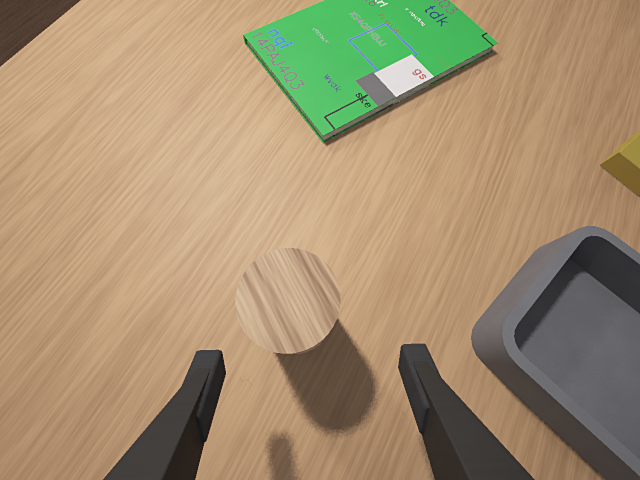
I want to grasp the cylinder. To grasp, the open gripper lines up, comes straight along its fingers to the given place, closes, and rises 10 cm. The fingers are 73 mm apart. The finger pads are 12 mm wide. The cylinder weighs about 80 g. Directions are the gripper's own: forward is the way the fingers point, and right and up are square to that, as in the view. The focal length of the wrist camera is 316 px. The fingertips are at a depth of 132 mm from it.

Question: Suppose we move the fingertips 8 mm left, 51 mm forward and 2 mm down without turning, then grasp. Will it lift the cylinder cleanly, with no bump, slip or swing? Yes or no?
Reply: Yes

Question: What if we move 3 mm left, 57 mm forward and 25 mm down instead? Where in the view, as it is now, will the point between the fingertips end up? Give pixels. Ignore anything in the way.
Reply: (306, 319)

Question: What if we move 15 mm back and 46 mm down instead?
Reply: (314, 465)

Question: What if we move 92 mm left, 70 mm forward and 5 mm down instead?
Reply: (162, 283)

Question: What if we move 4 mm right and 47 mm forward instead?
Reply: (317, 294)

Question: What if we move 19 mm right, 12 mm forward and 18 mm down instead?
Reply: (351, 366)

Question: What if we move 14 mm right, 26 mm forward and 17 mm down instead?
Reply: (340, 344)

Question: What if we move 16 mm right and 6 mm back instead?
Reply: (352, 369)
